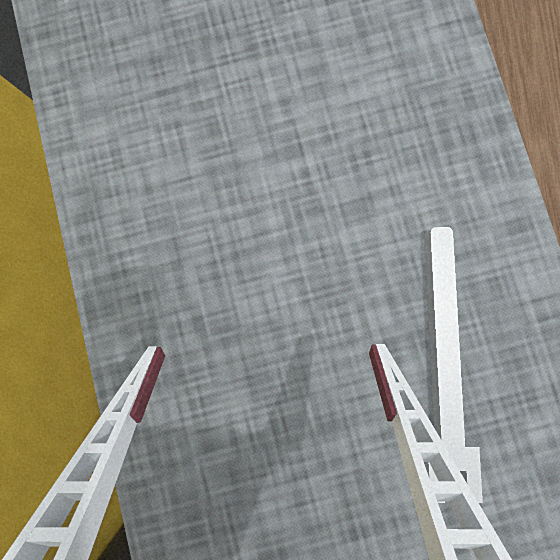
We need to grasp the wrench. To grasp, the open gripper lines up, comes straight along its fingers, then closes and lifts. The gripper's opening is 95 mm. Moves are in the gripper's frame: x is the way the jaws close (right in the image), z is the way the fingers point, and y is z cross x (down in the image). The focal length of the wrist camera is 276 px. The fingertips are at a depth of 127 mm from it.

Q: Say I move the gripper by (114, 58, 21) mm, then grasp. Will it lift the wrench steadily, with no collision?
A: Yes.

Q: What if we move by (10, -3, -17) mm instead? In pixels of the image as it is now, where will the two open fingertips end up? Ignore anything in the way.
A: (171, 382) and (406, 380)

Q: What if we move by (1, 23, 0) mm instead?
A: (178, 376) and (362, 375)
